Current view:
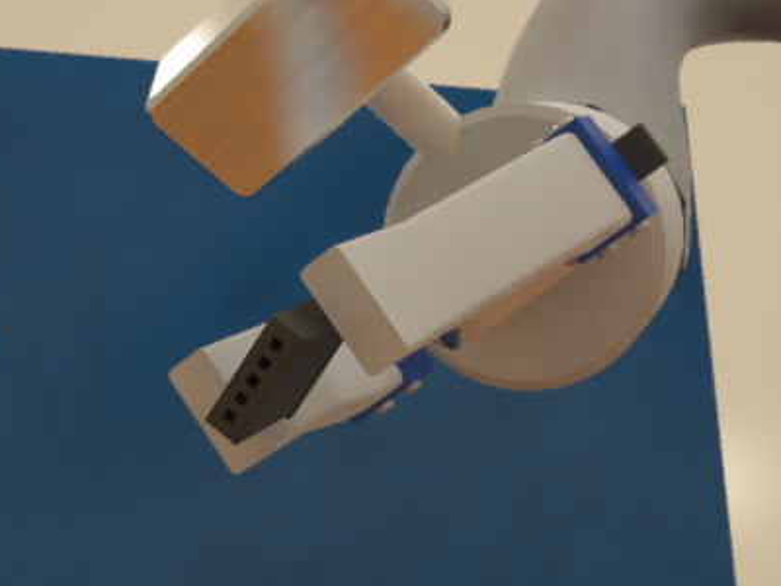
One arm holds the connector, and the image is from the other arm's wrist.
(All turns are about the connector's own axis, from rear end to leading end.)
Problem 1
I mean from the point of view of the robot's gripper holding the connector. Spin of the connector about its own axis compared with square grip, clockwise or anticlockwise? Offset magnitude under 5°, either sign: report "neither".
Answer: Clockwise

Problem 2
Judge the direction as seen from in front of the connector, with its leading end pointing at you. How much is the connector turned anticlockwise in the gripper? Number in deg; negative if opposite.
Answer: +19
